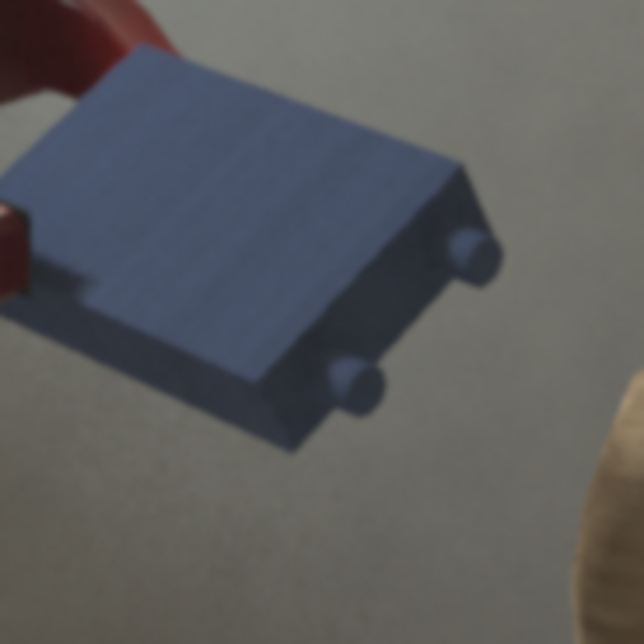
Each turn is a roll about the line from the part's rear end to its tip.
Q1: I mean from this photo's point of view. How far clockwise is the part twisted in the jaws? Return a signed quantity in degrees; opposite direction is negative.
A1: -28

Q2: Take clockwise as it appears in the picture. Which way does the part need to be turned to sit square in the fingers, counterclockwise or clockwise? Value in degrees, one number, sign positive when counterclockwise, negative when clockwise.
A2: -28
